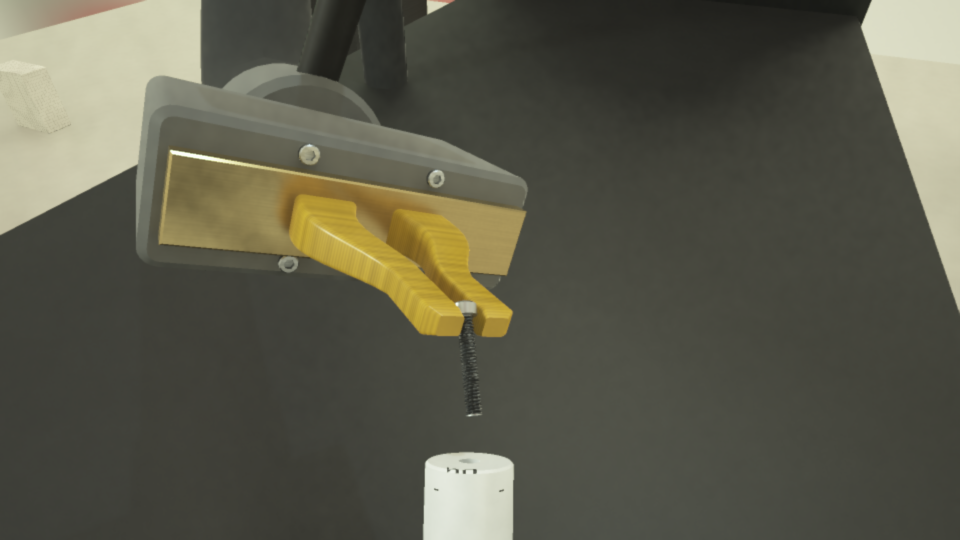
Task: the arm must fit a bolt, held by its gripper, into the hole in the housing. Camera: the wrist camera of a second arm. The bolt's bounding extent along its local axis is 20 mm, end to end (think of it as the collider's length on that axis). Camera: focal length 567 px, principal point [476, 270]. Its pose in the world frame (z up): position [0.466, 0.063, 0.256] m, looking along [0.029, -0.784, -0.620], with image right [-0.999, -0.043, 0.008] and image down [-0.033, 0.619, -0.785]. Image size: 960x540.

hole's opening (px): [469, 460]
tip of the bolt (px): [474, 416]
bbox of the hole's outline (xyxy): [458, 458, 480, 463]
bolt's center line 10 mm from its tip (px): [468, 357]
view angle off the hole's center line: 78°
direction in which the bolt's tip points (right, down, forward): [0.10, 0.94, -0.34]
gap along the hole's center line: 7.1 mm
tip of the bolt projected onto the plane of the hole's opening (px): [473, 459]
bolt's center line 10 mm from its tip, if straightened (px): [475, 356]
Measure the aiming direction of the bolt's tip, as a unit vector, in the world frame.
[-0.14, 0.84, -0.53]
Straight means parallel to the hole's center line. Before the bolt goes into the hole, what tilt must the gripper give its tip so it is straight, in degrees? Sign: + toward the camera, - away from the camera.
-13°
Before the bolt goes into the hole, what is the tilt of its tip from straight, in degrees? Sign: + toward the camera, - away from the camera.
+13°
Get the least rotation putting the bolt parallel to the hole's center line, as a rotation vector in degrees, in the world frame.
[-13, -5, -5]
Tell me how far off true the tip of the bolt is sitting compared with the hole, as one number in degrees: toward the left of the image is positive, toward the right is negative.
-7°
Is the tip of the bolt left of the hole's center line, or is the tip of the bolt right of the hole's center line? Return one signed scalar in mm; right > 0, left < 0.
+0.7
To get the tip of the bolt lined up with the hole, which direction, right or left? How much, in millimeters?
0.7 mm left
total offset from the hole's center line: 1.2 mm
